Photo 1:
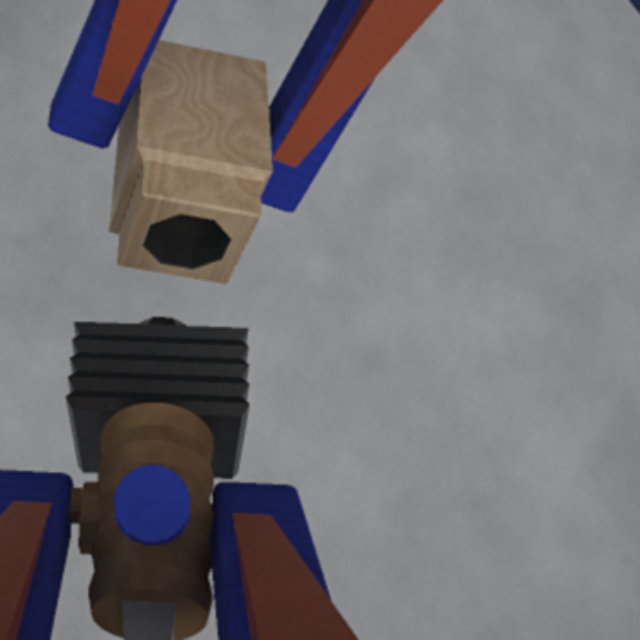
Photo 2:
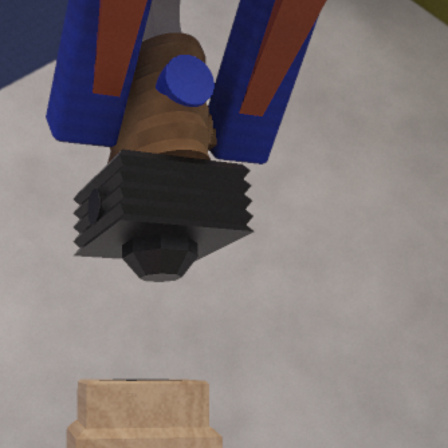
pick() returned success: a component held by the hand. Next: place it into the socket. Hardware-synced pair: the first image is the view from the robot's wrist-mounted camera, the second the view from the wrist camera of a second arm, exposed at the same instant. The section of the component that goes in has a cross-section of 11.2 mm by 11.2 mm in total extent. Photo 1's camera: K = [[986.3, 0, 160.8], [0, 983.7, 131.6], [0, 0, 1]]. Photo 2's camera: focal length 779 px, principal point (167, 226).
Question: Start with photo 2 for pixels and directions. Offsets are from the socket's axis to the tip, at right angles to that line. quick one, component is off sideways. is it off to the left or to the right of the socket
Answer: to the right

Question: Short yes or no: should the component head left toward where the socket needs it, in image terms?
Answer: Yes

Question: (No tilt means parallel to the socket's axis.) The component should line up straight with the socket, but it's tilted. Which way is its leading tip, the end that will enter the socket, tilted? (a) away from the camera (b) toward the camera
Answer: b

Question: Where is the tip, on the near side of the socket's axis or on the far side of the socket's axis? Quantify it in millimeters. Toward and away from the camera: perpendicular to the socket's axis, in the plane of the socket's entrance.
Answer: 0.2 mm to the far side

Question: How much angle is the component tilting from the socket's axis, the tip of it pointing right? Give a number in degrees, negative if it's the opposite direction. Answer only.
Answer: +1.8

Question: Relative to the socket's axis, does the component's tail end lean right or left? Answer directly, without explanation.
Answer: Left

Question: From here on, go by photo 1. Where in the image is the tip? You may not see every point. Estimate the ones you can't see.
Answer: (162, 327)

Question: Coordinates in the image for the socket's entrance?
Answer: (186, 242)

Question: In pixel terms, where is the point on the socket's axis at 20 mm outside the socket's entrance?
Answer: (184, 358)

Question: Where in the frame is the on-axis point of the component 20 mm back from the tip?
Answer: (156, 472)

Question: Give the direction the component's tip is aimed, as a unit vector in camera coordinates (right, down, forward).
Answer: [0.04, -0.78, 0.63]

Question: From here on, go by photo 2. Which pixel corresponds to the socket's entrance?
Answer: (139, 379)

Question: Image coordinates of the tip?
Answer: (160, 278)

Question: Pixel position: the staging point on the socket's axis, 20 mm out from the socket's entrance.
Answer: (140, 252)

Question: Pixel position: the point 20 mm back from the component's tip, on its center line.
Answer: (157, 159)

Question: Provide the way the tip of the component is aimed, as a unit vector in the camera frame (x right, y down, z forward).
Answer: [0.03, 0.96, -0.27]

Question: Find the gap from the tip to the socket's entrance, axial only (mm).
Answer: 15.9

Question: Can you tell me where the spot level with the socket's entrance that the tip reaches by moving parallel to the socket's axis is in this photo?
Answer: (160, 379)

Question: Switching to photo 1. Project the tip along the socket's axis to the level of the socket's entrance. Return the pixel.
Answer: (166, 237)
